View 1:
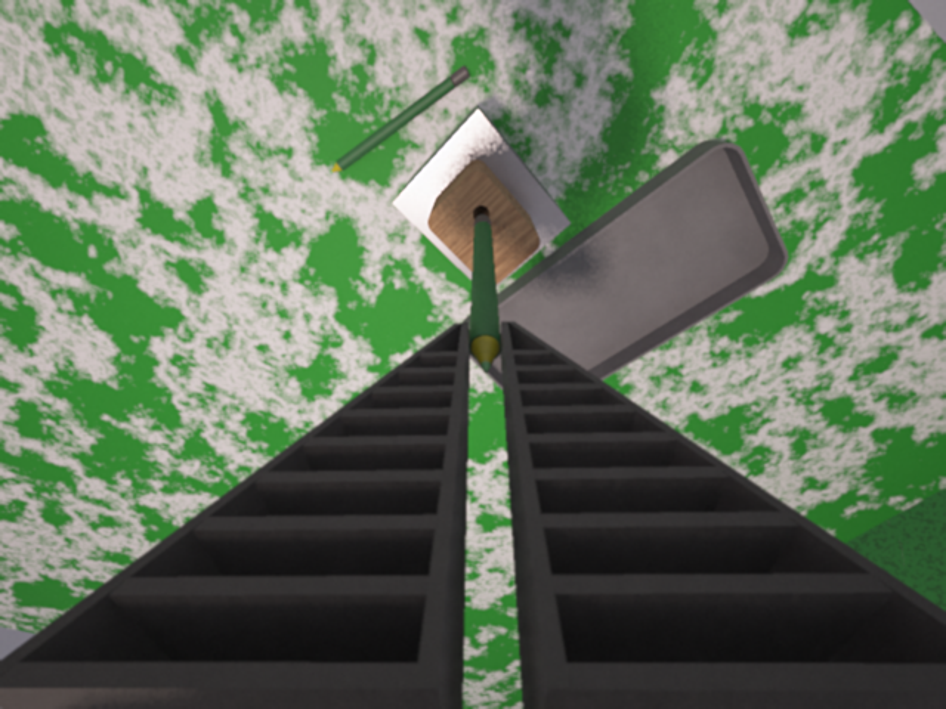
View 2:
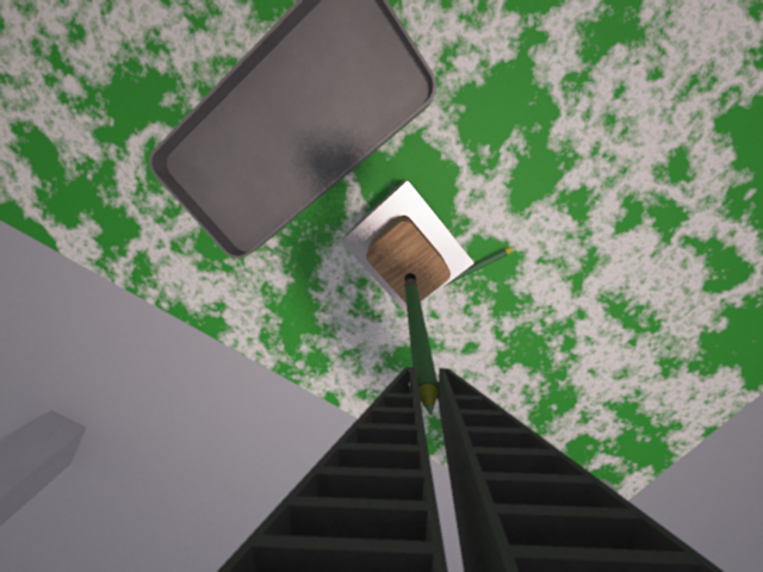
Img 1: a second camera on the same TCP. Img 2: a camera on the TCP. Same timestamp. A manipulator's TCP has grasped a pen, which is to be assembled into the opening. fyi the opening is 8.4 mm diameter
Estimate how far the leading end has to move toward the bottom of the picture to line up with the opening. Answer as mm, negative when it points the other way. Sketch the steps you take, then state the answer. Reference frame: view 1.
Leading end at [482, 222], opening at [481, 214]
Gap along the axis ≈ 13.3 mm
Pushed straight in, it lands at [482, 215]
Its miss has a component of 1.3 px toward the bottom of the picture
Scale that way ≈ 2.11 px/mm
Offset = 1.3 / 2.11 = 0.6 mm
So: -0.6
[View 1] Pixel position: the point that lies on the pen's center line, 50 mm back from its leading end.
[483, 261]
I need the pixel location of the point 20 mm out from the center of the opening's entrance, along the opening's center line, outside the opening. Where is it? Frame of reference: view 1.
[481, 225]
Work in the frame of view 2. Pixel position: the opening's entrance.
[410, 278]
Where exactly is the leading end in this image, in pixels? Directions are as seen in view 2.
[410, 284]
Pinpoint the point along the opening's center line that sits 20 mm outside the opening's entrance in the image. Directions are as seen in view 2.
[411, 288]
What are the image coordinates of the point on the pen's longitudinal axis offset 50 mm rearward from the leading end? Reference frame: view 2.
[415, 316]
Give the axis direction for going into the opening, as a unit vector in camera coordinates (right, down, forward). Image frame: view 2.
[0.05, -0.32, 0.95]
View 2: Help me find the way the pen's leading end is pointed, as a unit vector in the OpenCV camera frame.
[0.03, -0.32, 0.95]
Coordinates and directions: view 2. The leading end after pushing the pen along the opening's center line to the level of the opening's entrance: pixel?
[409, 277]
